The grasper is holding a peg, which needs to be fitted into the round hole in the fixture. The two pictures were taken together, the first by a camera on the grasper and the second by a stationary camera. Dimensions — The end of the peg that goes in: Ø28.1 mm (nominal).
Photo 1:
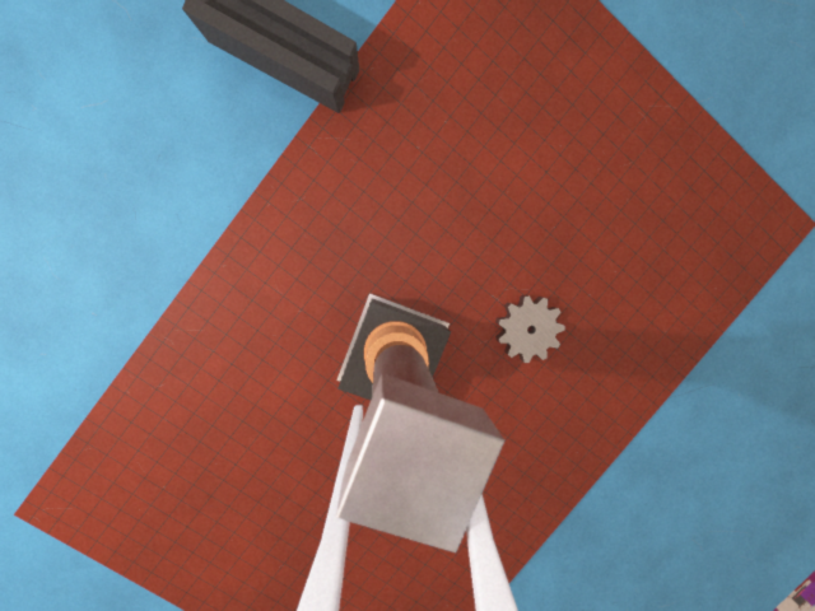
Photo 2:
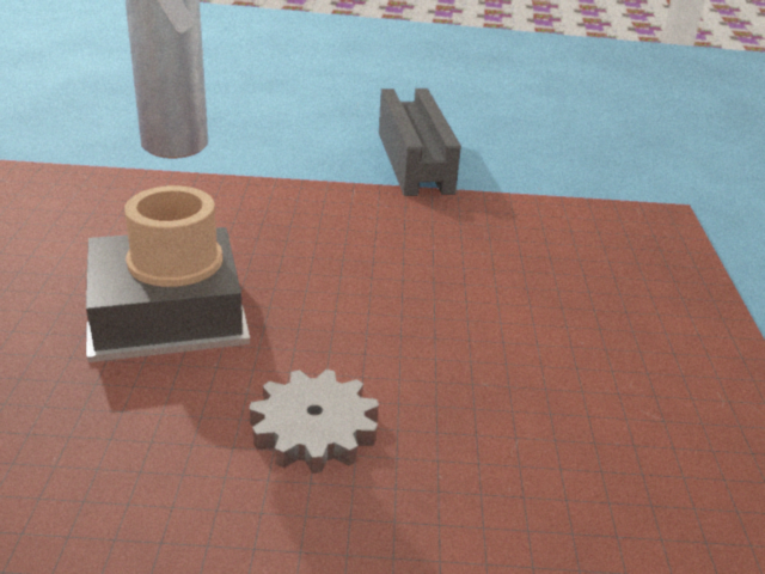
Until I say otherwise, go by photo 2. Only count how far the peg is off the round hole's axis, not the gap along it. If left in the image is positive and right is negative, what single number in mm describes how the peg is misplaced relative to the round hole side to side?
-4 mm
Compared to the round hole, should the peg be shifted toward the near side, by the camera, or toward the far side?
Toward the near side, 2 mm.
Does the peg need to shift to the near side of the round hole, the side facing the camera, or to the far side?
near
